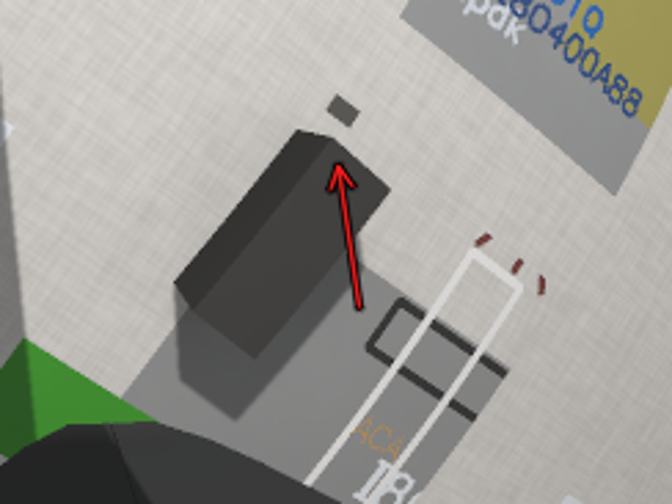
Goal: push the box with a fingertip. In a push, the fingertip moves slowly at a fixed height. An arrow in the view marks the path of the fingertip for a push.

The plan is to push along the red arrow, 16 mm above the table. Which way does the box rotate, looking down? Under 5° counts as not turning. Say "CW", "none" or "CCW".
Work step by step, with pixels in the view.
The push goes from (359, 307) to (338, 166).
In the view, it goes mostly up.
The center of mass is at (278, 239).
The push's line passes right of the center of mass.
Pushing up, right of the center of mass, turns it counterclockwise.
Answer: CCW
